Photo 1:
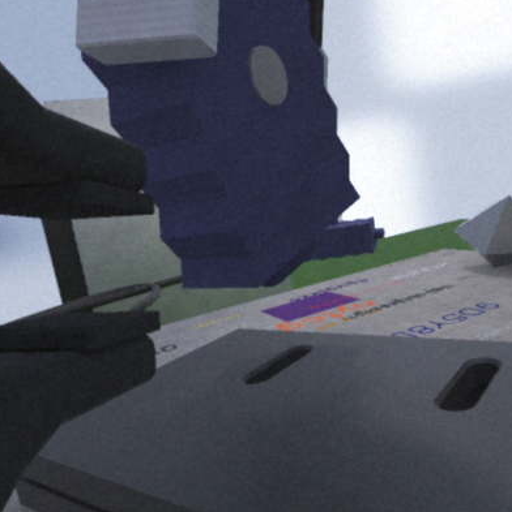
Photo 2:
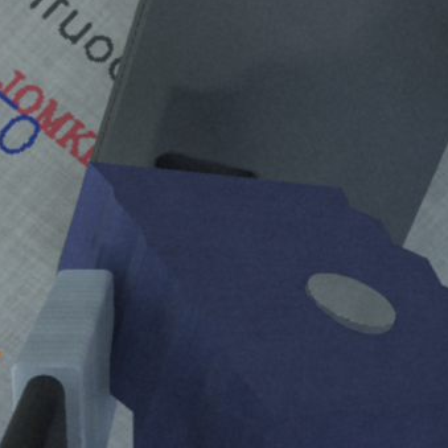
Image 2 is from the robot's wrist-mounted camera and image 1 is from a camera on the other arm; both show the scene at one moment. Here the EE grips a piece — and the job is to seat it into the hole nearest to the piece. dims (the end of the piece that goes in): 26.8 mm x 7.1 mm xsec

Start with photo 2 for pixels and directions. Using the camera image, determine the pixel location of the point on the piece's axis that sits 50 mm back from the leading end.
(315, 363)
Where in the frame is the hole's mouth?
(208, 177)
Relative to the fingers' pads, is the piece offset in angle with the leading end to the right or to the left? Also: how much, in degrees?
left, 25.7°
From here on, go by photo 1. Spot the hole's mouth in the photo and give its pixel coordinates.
(279, 363)
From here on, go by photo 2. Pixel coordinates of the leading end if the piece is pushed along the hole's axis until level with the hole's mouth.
(170, 161)
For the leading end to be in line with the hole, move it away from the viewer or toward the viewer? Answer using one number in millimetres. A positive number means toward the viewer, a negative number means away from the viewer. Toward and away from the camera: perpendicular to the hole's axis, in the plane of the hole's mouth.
-8
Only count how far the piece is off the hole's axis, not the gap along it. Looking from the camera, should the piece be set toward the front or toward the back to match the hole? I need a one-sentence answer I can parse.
It should be set toward the back.
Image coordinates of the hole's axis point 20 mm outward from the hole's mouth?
(226, 215)
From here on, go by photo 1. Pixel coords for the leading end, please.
(290, 266)
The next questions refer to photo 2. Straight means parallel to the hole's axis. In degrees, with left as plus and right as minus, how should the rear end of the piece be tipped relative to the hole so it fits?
+11.5°
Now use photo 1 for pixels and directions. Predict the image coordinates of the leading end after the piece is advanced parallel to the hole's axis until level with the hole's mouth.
(304, 350)
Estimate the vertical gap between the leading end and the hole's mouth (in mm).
26 mm
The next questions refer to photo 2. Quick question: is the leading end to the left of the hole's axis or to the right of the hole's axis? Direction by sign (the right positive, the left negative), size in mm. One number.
-7
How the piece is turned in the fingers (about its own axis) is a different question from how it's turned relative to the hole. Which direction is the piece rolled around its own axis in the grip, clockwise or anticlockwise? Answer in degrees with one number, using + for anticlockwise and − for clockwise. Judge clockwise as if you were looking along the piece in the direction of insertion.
-19.4
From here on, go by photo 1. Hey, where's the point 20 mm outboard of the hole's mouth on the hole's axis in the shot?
(267, 296)
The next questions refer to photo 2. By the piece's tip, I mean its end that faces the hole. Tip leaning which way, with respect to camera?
Toward the camera.
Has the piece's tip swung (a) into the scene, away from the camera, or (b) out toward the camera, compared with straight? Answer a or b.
b
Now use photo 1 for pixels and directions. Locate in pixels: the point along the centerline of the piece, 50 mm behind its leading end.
(232, 95)
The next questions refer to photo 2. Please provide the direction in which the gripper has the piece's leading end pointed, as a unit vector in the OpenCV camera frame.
[-0.43, -0.39, 0.81]
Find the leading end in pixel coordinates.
(189, 211)
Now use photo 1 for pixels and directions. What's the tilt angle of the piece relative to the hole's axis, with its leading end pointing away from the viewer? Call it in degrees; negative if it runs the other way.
11.5
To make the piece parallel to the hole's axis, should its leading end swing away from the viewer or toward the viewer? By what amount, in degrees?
toward, 11.5°
